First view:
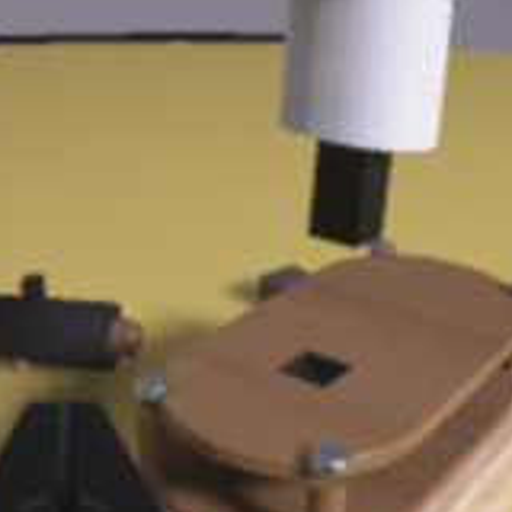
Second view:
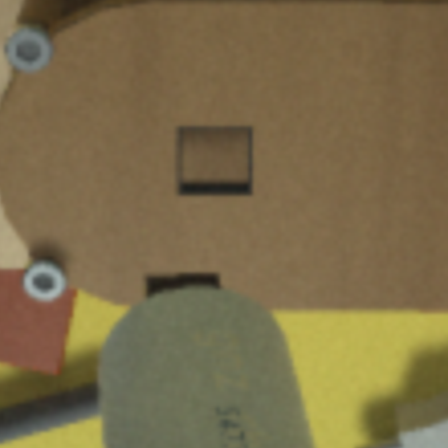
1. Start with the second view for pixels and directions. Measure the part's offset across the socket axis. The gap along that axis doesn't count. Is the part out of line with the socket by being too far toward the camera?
No

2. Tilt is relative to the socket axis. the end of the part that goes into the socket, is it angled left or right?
left

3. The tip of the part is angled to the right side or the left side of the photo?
It is angled to the left side.

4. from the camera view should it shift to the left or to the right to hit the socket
to the right

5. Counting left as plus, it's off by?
3.3 mm

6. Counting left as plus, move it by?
-3.3 mm
